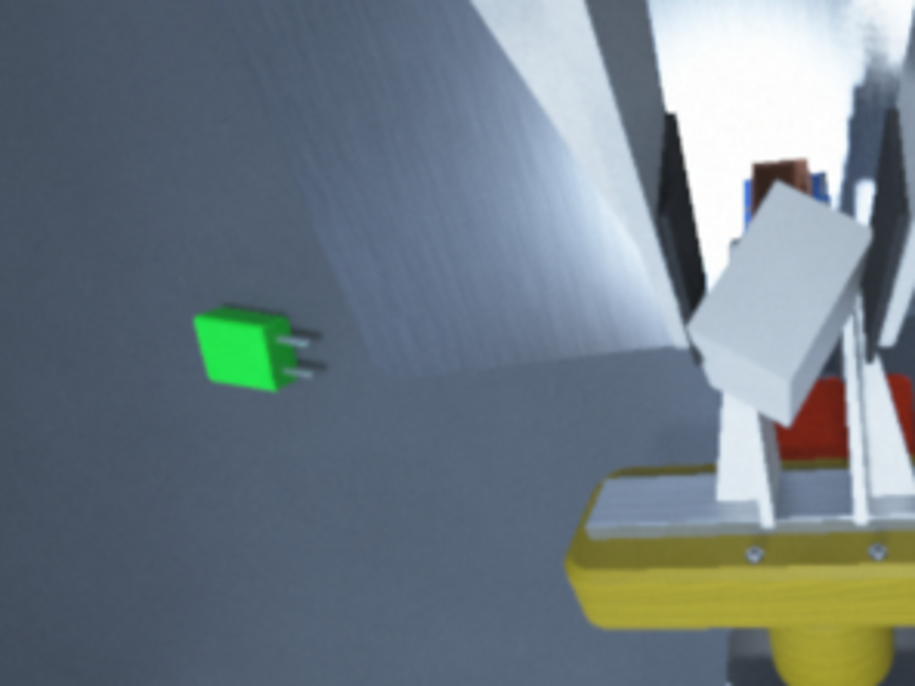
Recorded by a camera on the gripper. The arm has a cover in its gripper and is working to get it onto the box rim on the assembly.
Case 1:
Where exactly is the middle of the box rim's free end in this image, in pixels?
(779, 204)

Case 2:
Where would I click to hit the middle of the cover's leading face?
(783, 348)

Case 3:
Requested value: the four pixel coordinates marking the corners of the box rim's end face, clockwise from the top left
(749, 161), (808, 155), (811, 249), (749, 254)

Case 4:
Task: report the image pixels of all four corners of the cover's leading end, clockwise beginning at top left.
(778, 272), (854, 311), (788, 427), (711, 386)

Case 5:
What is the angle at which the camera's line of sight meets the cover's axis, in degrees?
18.0 degrees

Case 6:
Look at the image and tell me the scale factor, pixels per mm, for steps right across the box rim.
4.9

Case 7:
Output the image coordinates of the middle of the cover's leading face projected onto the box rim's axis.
(778, 198)

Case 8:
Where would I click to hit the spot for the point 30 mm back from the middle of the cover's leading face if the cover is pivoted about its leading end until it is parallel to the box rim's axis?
(757, 271)

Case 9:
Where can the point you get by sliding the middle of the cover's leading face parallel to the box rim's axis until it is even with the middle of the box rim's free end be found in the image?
(785, 351)

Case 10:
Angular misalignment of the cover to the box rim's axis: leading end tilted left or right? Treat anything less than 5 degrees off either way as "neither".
left

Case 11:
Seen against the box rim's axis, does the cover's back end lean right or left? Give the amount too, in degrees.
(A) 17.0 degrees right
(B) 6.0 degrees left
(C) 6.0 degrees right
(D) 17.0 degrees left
C

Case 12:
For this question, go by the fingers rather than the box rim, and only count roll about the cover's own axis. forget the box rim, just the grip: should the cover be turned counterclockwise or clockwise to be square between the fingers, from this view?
counterclockwise

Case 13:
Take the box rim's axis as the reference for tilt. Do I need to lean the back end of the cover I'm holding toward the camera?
No.

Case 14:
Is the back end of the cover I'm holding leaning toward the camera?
Yes.

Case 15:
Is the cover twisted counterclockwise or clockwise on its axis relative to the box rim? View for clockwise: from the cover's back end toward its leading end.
clockwise

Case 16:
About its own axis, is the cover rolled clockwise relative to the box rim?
yes

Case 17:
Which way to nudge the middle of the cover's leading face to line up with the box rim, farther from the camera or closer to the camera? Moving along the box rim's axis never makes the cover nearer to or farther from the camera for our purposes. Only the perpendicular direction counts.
farther

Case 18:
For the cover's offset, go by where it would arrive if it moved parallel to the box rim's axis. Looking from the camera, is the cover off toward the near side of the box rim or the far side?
Near side
